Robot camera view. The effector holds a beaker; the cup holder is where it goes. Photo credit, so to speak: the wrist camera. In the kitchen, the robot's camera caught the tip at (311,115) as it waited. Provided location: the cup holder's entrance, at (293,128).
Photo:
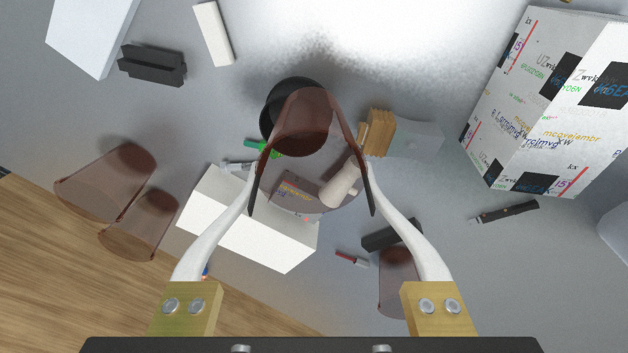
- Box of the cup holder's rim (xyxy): [260, 96, 326, 156]
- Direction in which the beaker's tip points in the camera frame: [0.00, -0.65, 0.76]
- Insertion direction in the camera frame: [0.11, -0.62, 0.78]
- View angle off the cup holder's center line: 31°
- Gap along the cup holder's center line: 2.6 mm
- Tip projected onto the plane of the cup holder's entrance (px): (311,114)
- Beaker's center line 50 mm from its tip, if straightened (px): (301,156)

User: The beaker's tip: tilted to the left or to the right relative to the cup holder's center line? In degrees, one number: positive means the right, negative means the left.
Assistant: -7

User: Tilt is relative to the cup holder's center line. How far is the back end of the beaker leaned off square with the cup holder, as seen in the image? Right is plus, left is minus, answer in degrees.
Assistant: 7°

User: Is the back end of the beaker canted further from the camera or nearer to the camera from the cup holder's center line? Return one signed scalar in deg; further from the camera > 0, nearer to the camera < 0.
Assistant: 0

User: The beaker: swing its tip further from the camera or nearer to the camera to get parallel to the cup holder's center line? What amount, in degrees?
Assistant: 0°

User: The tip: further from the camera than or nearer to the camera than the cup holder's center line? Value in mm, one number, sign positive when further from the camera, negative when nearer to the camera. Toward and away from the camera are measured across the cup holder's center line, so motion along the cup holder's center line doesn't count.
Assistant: -16.2

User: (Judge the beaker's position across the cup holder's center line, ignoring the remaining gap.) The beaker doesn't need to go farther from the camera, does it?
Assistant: Yes, it does.

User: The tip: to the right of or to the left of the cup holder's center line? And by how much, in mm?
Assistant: Right, 9.8 mm
